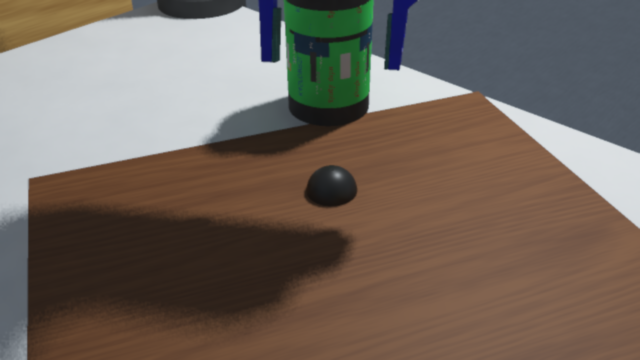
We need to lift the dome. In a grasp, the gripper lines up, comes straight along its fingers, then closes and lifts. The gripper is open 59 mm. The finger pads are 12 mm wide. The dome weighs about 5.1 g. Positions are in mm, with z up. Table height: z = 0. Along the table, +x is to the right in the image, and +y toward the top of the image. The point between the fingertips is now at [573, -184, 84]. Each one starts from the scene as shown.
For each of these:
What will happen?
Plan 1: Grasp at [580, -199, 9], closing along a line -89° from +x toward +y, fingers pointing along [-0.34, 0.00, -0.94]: It slips out of the fingers as they lift.
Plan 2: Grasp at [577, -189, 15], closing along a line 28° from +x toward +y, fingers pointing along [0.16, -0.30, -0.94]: It slips out of the fingers as they lift.
